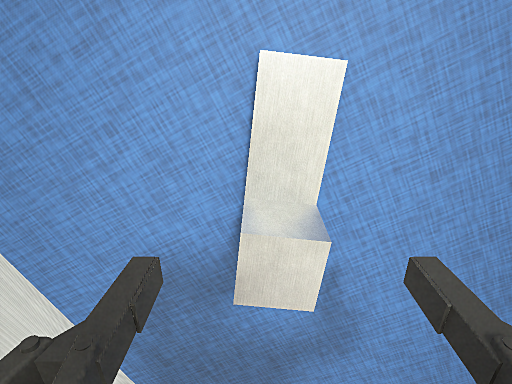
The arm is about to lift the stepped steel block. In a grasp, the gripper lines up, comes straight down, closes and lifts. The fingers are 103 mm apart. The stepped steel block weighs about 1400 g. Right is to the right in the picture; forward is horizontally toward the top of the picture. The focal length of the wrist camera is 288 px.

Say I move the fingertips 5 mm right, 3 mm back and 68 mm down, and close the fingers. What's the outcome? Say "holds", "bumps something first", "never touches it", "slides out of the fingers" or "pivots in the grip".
holds

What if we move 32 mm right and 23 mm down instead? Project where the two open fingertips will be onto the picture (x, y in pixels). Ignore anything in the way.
[240, 239] and [449, 239]

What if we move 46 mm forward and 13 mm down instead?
[156, 156] and [414, 155]

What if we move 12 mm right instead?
[189, 269] and [434, 269]

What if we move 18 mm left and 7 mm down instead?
[125, 258] and [356, 258]

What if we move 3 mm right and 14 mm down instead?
[178, 250] and [399, 250]

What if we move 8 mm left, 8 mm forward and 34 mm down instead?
[165, 214] and [364, 214]

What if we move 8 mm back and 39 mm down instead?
[185, 235] and [370, 234]
